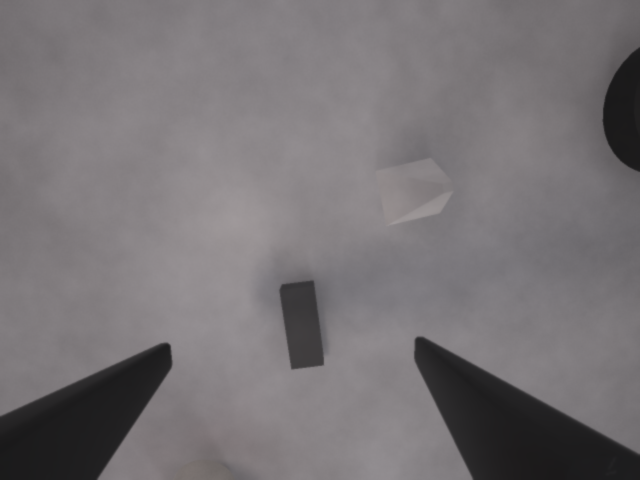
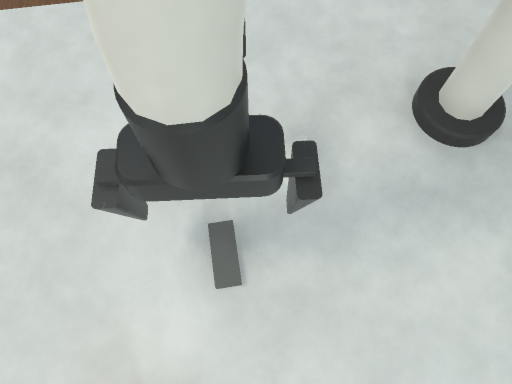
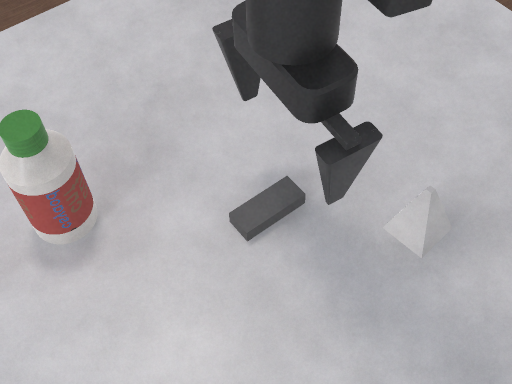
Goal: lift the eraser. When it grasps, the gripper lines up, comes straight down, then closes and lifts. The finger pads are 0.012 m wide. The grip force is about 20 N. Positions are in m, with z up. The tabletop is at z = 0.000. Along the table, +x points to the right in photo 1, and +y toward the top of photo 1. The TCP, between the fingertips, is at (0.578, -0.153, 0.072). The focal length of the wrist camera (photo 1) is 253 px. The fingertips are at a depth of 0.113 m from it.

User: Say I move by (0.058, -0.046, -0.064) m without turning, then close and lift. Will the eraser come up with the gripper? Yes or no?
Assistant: No
